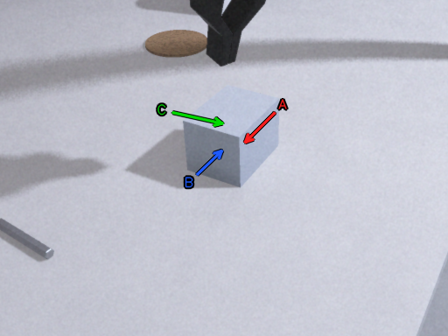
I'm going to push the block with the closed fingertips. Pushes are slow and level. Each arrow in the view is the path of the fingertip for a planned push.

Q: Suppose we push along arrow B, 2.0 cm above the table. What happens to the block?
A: It slides along with almost no turn.
